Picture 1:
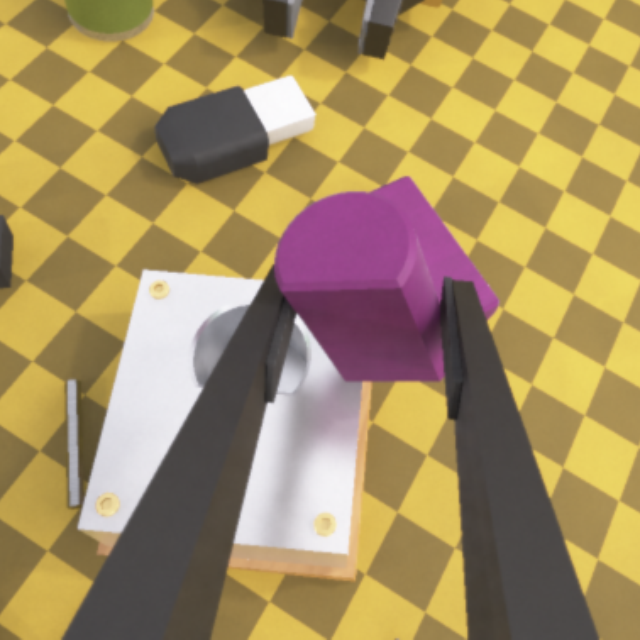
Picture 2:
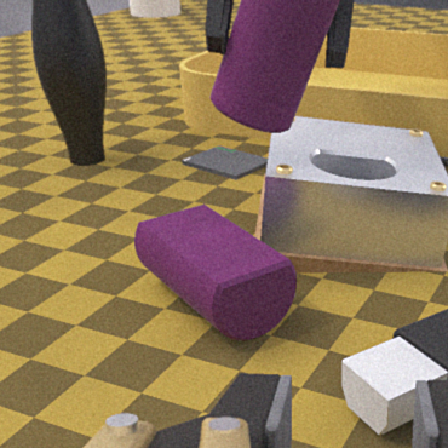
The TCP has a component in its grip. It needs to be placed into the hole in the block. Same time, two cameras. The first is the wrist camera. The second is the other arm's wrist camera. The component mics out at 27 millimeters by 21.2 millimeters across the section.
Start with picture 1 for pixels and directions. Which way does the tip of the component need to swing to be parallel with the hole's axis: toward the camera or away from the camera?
Away

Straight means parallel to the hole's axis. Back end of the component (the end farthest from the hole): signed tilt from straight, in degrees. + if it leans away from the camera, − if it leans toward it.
3°

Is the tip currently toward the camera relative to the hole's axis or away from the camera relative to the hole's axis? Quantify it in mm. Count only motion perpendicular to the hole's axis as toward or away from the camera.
6 mm toward

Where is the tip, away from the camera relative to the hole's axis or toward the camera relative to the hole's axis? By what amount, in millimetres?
6 mm toward

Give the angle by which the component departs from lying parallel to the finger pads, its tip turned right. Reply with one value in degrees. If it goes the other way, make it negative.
15

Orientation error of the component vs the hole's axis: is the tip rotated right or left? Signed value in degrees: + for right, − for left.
15

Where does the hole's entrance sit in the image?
[250, 354]

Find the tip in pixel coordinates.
[395, 352]

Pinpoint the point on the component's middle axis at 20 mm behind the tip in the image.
[376, 316]

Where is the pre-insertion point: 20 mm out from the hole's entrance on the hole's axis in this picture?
[241, 322]

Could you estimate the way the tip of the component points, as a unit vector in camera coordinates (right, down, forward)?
[0.23, 0.51, 0.83]

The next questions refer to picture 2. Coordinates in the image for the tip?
[250, 114]

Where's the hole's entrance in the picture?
[354, 162]

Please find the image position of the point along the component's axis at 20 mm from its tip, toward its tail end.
[271, 54]

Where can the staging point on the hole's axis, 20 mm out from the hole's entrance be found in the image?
[363, 102]

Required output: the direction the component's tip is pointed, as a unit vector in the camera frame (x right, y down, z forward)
[-0.38, 0.80, 0.47]

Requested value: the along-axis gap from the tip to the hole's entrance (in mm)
12

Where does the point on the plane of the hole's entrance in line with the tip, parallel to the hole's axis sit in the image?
[247, 149]

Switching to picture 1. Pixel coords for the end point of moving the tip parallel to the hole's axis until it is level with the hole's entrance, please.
[392, 369]

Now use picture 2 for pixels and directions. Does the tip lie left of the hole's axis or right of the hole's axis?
Left

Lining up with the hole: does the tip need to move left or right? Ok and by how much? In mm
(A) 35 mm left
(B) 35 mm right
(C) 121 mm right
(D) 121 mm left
B
